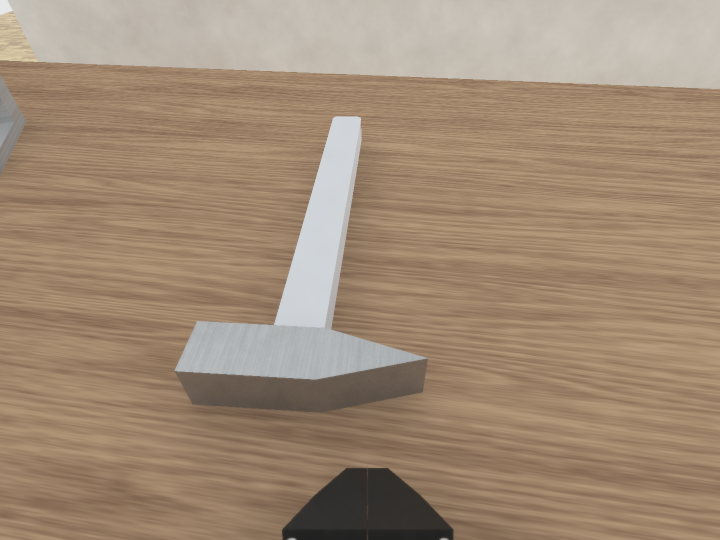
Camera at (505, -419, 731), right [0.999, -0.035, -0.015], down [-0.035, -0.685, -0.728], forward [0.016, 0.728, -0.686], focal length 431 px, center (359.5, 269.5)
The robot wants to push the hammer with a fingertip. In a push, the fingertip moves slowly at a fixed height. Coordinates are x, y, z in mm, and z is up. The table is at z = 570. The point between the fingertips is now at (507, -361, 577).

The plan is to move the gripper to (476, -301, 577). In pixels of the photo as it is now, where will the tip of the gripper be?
(289, 341)

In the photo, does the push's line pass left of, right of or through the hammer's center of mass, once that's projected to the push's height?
Through it

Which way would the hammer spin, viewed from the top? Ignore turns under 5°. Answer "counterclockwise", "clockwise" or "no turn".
no turn
